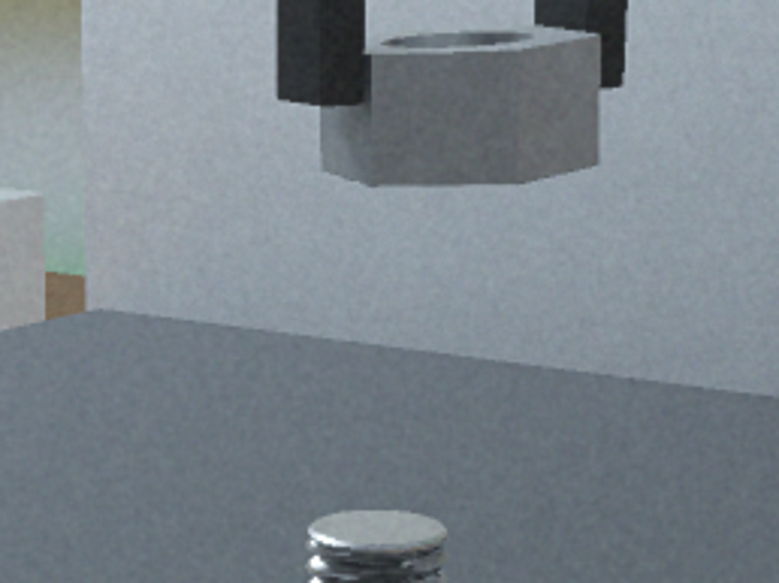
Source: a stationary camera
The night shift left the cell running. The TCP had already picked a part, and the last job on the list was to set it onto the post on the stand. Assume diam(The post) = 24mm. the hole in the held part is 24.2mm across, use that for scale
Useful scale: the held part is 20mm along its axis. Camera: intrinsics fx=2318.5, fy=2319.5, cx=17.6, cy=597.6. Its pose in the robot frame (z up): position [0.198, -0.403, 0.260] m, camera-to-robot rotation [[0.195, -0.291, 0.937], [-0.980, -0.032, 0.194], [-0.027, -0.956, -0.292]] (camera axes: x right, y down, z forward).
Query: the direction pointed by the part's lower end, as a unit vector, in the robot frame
[0.03, -0.03, -1.00]
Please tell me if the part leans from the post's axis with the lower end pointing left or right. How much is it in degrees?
right, 2°
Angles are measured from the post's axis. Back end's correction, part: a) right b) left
a
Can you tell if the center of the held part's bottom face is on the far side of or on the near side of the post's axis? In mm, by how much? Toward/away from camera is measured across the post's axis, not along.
far side, 7.9 mm
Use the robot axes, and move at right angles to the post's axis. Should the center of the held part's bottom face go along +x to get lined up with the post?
no
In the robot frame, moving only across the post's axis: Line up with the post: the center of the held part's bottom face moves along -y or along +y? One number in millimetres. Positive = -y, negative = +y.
-11.4
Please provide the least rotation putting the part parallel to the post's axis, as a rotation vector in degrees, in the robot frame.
[2, 2, 0]
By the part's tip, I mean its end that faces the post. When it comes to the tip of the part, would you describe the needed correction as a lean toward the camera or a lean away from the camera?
Toward
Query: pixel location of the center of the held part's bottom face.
[457, 168]
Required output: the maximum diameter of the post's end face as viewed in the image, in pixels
131 px
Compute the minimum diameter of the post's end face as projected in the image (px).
34 px
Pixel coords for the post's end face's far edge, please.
[378, 510]
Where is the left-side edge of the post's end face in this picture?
[312, 525]
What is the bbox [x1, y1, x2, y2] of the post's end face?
[312, 510, 443, 544]
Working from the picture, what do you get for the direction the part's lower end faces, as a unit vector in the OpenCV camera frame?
[0.06, 0.95, 0.31]
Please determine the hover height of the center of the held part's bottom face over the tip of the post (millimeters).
58.2 mm
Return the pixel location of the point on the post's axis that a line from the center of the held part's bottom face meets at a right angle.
[384, 174]
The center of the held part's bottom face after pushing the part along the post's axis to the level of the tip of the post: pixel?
[447, 515]
